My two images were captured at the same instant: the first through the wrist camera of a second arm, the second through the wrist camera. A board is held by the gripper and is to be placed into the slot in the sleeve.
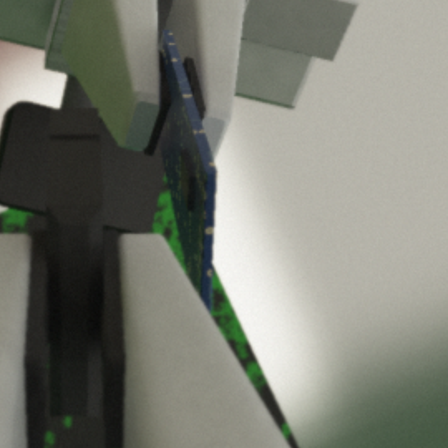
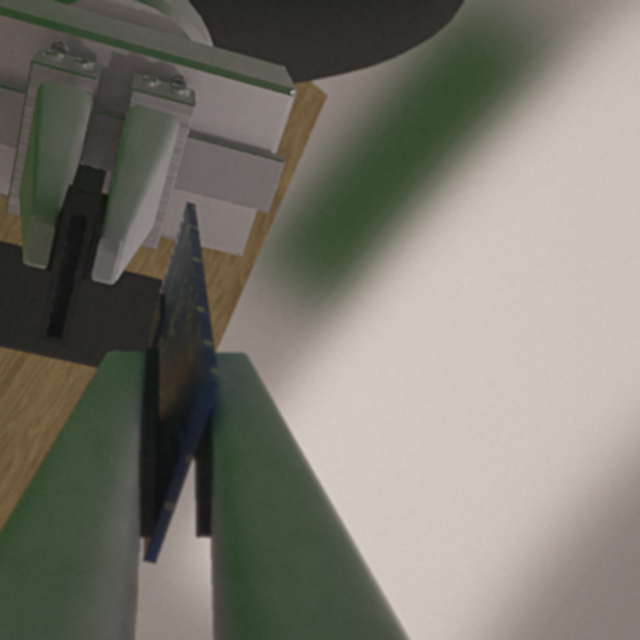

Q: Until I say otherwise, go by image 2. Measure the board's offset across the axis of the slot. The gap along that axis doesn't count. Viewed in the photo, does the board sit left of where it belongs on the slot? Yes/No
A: No

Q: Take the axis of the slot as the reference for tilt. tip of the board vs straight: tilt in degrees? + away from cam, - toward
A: +5°

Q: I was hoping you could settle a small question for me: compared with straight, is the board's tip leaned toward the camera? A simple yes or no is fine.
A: No

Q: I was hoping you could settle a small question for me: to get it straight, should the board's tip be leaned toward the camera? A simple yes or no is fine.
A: Yes

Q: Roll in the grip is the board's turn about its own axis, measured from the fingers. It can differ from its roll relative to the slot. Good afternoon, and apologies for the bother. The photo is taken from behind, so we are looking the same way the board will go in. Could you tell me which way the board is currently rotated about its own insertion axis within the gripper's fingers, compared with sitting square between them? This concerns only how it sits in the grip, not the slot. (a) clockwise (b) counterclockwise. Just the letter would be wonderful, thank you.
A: a

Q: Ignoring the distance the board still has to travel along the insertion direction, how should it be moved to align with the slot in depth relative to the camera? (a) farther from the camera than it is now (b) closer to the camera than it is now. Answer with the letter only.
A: a
